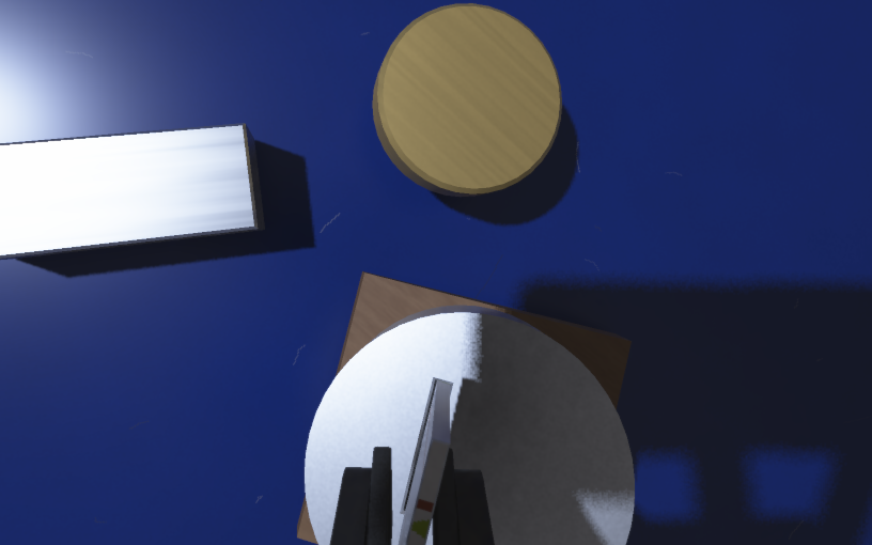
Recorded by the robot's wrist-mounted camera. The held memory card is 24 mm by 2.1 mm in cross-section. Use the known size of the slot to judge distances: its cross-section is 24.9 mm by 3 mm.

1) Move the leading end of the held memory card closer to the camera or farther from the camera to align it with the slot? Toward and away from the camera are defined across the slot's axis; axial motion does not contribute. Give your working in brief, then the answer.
Leading end at (425, 453), slot at (426, 447)
Gap along the axis ≈ 13.6 mm
Pushed straight in, it lands at (428, 429)
Its miss has a component of 17.8 px closer to the camera
Scale that way ≈ 5.45 px/mm
Offset = 17.8 / 5.45 = 3.3 mm
Final answer: farther
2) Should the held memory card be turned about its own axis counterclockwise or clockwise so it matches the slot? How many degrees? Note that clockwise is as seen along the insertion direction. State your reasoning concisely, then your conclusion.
Across its leading end, its midline runs from (419, 451) to (432, 455)
Matched to the slot, that would run from (419, 451) to (432, 455)
So it's rolled about 0°
Final answer: 0°
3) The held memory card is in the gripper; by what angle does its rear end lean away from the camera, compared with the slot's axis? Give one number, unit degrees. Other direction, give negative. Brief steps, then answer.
Leading end at (425, 453)
20 mm back along its center line: (419, 505)
If it were straight, that would be at (419, 505)
The difference has a component of 0.0 px farther from the camera
At about 8.09 px/mm, that's 0.0 / 8.09 = 0.0 mm
Its rear end leans asin(0.0 / 20) = 0° that way
Final answer: 0
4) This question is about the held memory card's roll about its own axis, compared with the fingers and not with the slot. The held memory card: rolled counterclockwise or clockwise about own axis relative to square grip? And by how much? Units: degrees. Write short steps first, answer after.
Across its leading end, its midline runs from (419, 451) to (432, 455)
Square in the fingers, that would run from (419, 453) to (432, 454)
So it's rolled about 14° clockwise
Final answer: 14° clockwise
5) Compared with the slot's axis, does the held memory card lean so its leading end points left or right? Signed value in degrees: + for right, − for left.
0
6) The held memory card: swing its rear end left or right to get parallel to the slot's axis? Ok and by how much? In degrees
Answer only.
0°
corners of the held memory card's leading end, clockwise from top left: (437, 379), (449, 383), (414, 528), (401, 525)
